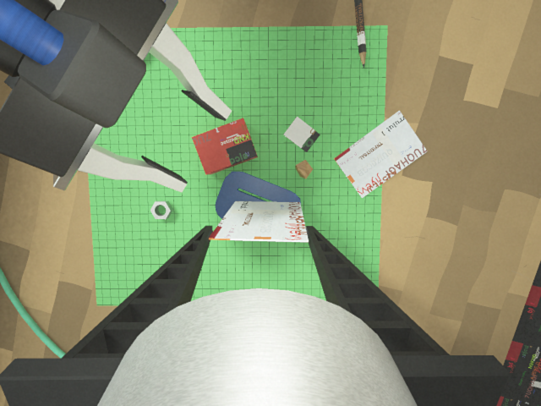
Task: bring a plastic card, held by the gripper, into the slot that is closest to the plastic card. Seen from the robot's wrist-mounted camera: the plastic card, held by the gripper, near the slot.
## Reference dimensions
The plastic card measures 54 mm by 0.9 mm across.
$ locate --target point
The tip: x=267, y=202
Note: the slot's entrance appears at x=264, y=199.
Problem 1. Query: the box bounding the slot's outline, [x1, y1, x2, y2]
[237, 187, 290, 210]
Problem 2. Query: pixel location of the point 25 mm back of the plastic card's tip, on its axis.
x=265, y=210
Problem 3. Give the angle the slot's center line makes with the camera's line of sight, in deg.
5
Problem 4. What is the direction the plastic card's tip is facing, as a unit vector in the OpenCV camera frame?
[0.07, -0.24, 0.97]
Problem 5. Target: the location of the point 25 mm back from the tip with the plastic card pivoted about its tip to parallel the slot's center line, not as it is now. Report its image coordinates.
x=267, y=205
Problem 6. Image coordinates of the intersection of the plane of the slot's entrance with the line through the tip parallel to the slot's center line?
x=267, y=197
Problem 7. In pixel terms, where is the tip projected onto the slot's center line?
x=263, y=204
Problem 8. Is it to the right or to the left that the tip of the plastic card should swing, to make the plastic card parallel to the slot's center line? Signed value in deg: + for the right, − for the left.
-3
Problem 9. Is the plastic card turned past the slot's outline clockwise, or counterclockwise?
counterclockwise
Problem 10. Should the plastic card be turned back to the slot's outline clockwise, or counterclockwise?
clockwise
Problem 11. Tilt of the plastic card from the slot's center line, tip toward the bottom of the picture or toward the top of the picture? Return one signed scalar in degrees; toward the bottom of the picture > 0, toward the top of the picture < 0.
-8
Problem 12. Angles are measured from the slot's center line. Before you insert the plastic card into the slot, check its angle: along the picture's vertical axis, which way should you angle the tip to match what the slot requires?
Down
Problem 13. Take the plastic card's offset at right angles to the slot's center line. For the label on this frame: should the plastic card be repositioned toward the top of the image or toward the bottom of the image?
Bottom
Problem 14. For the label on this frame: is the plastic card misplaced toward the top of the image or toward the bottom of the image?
Top
